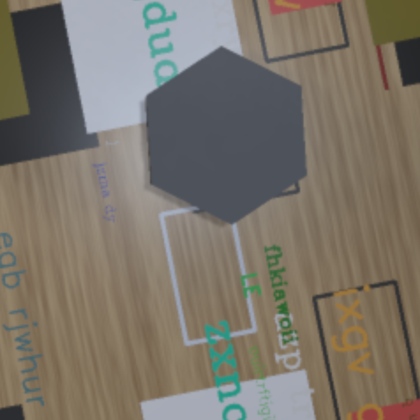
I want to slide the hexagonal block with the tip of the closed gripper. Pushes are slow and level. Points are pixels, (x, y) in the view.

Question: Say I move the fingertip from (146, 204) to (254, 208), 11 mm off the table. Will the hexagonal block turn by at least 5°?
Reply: Yes
